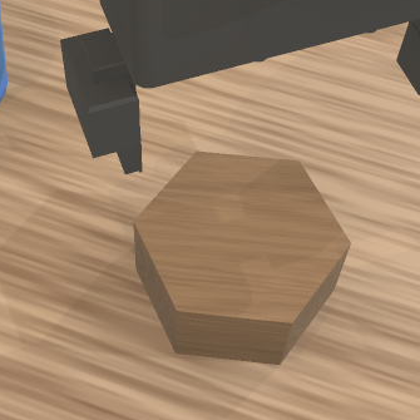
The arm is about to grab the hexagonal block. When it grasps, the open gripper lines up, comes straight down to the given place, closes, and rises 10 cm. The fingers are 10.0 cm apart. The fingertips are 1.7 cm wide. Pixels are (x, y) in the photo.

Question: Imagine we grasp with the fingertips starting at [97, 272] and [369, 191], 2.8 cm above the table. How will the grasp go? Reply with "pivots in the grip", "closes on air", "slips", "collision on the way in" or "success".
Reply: success
